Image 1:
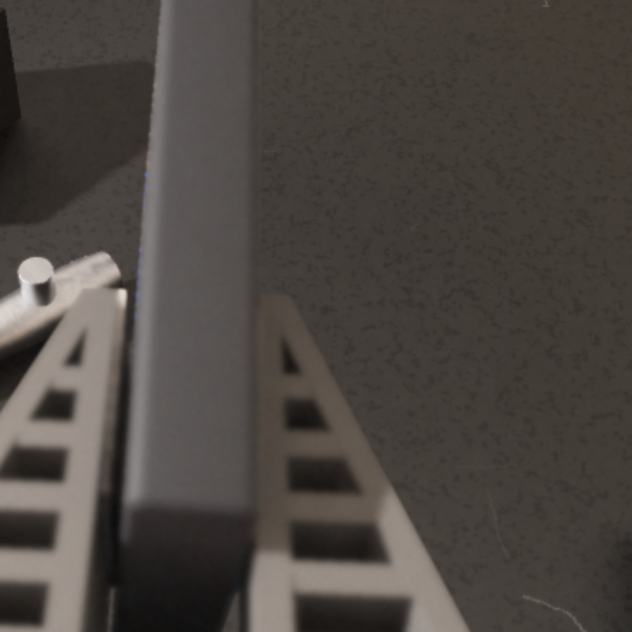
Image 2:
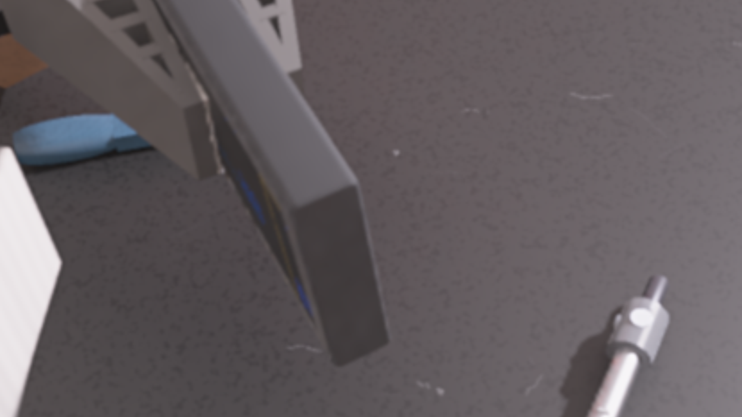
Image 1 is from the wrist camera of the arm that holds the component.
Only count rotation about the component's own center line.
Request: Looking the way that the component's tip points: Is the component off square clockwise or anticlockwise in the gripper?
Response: clockwise
